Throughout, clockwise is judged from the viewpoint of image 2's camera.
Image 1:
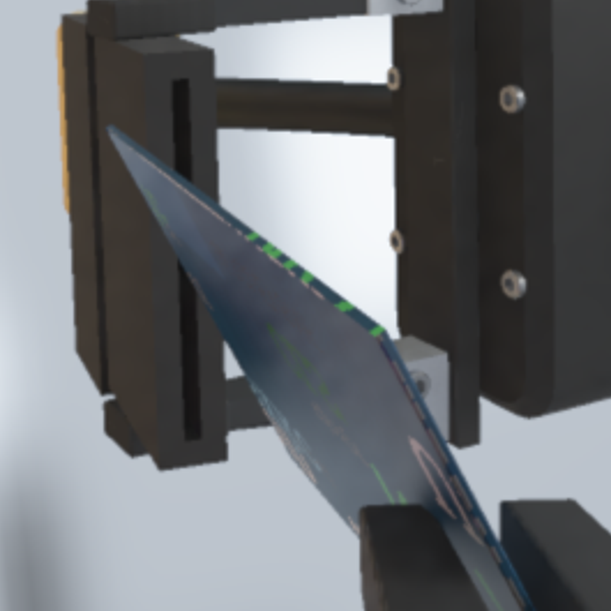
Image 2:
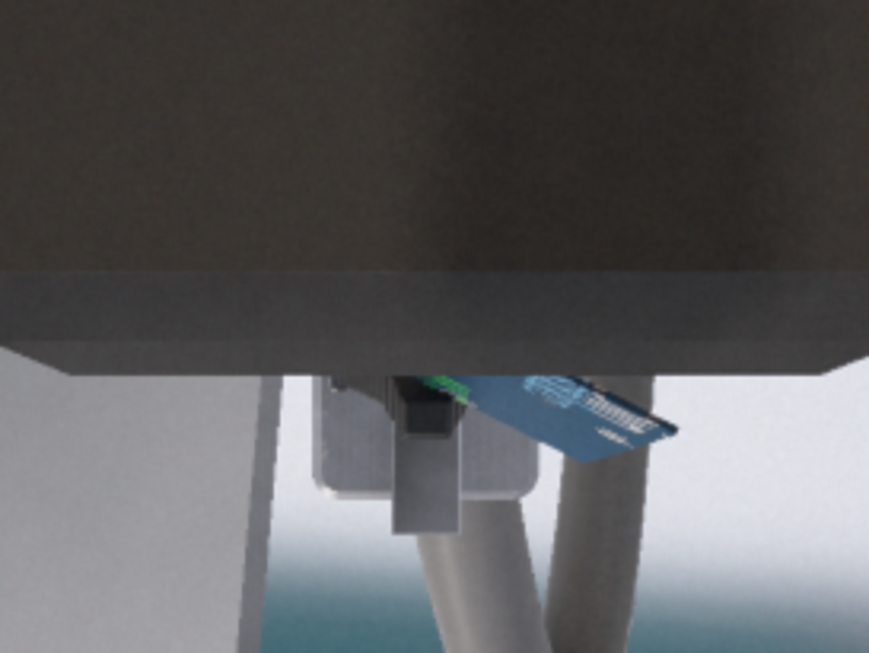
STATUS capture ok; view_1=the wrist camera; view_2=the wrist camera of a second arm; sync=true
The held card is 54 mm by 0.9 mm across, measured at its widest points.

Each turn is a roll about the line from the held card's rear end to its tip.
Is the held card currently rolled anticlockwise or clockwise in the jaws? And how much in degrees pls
clockwise, 27 degrees
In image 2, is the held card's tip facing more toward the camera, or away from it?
toward
